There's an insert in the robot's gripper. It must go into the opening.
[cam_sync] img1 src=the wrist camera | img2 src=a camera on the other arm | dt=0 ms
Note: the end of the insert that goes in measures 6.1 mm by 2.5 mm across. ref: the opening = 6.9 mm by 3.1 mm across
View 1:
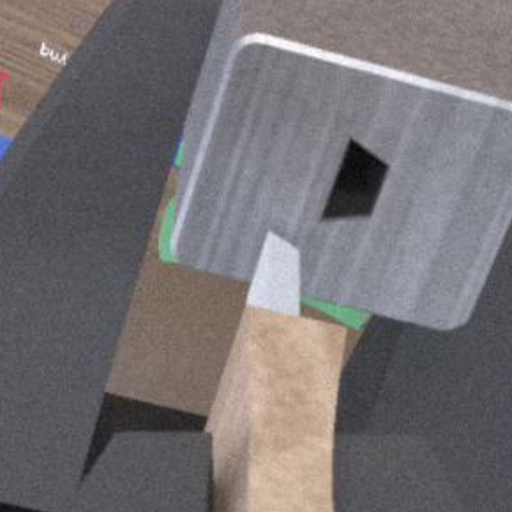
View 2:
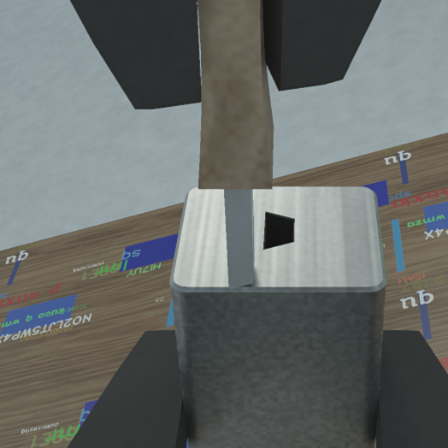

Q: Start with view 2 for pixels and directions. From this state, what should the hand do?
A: Move the insert 0.42 cm right and 0.77 cm away from the camera. Then guide it straight in.
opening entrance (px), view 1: [357, 186]
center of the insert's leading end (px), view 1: [274, 264]
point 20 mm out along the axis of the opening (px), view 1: [363, 353]
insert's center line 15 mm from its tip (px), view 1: [273, 390]
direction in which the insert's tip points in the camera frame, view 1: [-0.02, -0.55, 0.84]
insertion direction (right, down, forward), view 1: [0.00, -0.54, 0.84]
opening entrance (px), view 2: [279, 230]
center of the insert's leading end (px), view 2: [242, 272]
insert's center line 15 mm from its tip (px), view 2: [237, 149]
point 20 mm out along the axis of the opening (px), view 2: [276, 66]
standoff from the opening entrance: 0.02 cm
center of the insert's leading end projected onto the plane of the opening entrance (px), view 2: [242, 274]
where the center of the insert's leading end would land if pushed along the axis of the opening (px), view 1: [274, 263]
